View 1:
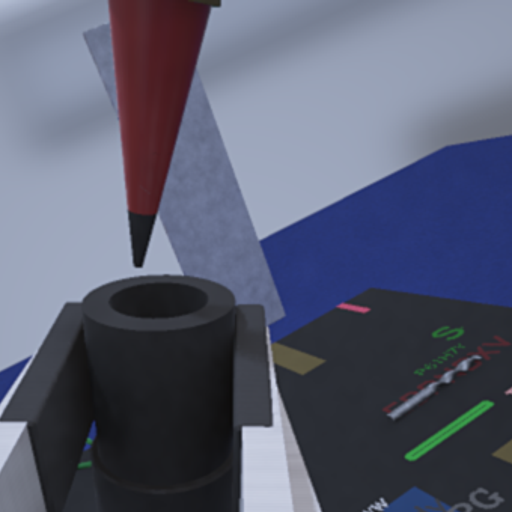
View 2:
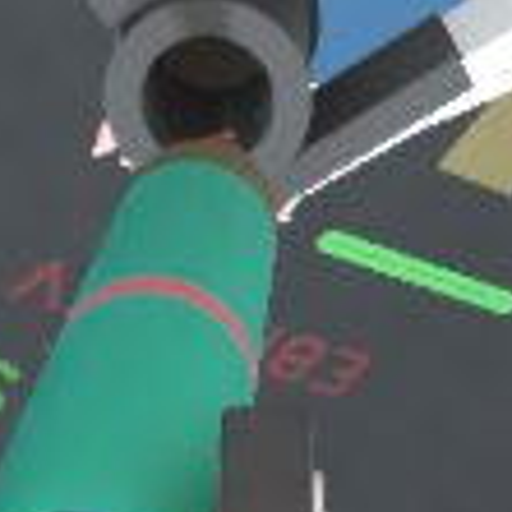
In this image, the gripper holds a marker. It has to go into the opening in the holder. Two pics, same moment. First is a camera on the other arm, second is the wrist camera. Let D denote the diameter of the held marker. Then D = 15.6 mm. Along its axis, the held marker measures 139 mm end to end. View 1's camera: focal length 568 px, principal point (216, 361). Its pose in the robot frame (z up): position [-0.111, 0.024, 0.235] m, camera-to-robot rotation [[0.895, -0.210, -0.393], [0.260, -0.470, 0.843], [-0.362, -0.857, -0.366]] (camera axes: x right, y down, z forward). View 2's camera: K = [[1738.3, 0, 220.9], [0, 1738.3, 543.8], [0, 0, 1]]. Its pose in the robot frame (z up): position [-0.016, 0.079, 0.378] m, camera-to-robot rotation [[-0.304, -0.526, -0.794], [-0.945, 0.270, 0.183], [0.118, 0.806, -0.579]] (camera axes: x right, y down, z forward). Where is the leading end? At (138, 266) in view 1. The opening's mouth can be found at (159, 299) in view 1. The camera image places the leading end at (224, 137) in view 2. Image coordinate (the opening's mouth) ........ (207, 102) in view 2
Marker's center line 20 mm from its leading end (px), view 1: (148, 134)
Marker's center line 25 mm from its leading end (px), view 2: (209, 188)
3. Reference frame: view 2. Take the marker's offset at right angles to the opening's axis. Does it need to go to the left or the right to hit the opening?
left
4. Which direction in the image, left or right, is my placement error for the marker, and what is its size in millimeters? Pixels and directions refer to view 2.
Right, 2.4 mm
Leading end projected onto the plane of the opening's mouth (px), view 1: (140, 300)
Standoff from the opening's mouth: 5.9 mm
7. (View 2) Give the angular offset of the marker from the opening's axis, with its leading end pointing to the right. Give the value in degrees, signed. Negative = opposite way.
3
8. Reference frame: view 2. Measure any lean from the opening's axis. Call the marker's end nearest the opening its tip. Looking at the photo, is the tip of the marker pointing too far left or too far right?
It's pointing too far right.
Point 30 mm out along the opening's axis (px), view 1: (149, 99)
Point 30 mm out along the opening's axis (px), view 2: (197, 200)
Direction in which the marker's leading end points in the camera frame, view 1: [-0.15, 0.85, 0.50]
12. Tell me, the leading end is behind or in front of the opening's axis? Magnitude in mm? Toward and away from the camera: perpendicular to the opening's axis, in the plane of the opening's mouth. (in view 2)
1.9 mm behind
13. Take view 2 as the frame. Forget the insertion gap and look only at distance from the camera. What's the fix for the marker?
Move it toward the camera.
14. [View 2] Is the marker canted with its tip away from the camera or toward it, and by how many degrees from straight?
Tip away from the camera, 8°
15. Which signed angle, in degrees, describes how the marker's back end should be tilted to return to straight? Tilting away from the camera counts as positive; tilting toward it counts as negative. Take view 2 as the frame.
+8°
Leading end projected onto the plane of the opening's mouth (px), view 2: (226, 119)
